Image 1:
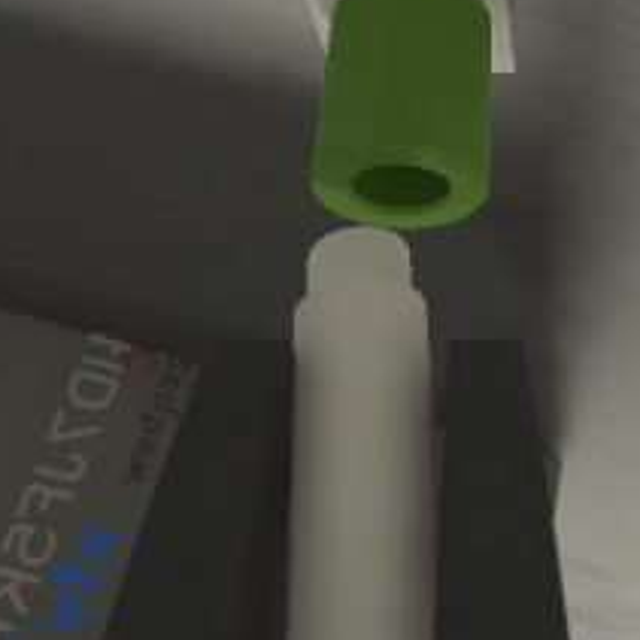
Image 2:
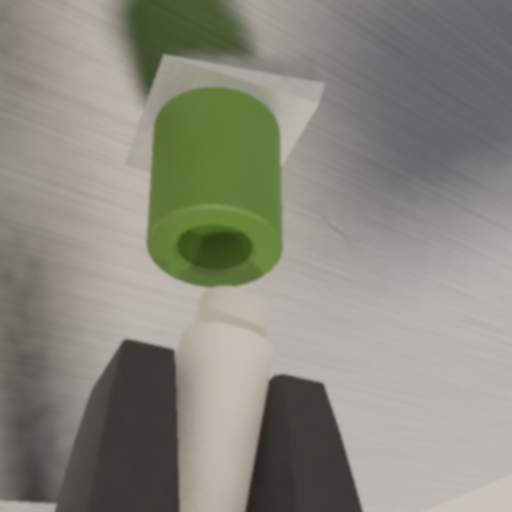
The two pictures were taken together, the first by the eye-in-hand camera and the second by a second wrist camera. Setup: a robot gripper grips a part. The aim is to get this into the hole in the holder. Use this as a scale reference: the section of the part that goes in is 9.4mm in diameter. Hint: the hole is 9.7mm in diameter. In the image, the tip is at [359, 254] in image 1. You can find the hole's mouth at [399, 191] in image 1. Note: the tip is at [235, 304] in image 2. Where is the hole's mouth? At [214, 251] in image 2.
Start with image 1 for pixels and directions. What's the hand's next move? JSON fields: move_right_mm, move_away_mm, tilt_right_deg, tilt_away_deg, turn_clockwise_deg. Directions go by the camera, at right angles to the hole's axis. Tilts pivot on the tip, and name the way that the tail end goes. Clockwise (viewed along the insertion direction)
{"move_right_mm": 3.4, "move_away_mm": 0.4, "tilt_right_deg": -6, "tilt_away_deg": 9, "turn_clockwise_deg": 0}
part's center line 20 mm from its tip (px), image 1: [364, 474]
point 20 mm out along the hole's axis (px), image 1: [384, 406]
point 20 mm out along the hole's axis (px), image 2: [212, 388]
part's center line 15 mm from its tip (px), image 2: [213, 411]
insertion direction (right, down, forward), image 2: [-0.02, -0.90, 0.43]
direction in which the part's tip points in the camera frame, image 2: [0.15, -0.92, 0.36]
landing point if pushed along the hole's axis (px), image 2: [236, 261]
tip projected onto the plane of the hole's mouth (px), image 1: [365, 187]
